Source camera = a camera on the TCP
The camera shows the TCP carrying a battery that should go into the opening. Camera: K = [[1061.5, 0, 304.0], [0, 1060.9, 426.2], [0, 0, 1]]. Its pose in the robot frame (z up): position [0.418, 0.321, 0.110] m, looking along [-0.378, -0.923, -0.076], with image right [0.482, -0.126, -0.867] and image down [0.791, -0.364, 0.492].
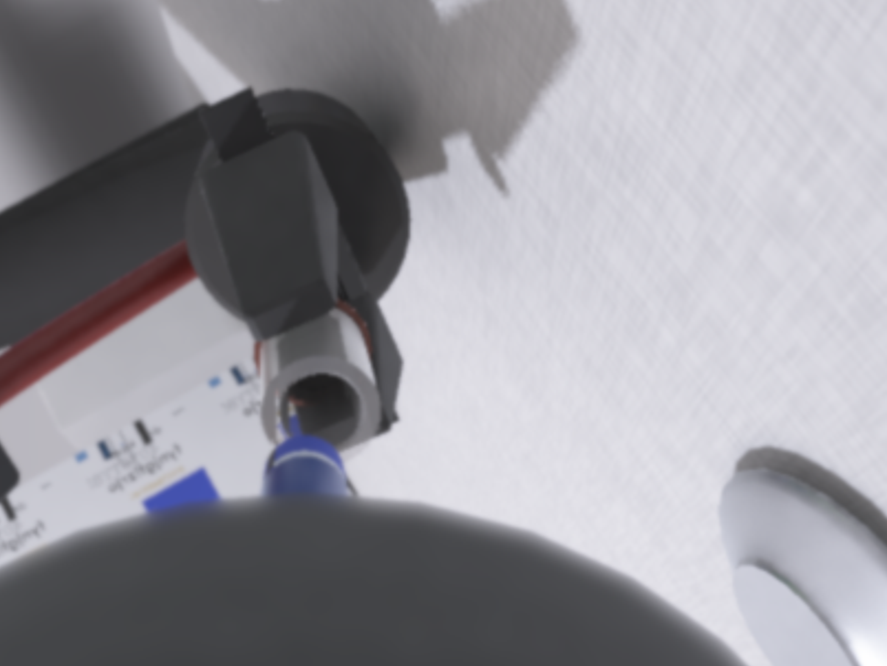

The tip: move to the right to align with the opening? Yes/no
yes
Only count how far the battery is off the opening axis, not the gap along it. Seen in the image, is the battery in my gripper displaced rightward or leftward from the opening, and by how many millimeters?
Leftward, 4.1 mm
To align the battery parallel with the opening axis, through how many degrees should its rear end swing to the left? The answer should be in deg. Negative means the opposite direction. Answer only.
-1
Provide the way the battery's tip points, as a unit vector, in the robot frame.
[-0.53, -0.83, -0.17]
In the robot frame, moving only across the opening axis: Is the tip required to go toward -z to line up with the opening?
yes
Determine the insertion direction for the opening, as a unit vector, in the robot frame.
[-0.67, -0.70, -0.23]
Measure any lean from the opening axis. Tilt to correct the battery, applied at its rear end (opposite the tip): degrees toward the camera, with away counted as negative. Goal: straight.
-11°
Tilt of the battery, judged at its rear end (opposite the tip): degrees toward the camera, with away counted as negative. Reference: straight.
11°
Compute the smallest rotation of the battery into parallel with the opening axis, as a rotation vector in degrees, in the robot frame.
[4, 0, -11]
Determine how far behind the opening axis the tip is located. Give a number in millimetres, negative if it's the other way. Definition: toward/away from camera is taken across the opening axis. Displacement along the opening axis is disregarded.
6.7
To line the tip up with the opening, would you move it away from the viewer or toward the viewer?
toward
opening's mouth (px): [320, 412]
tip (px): [304, 474]
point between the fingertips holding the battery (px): [304, 537]
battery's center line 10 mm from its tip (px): [304, 489]
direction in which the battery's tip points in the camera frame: [0.00, -0.20, 0.98]
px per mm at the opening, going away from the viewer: 5.0
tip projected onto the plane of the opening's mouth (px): [302, 448]
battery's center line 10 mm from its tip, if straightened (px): [306, 500]
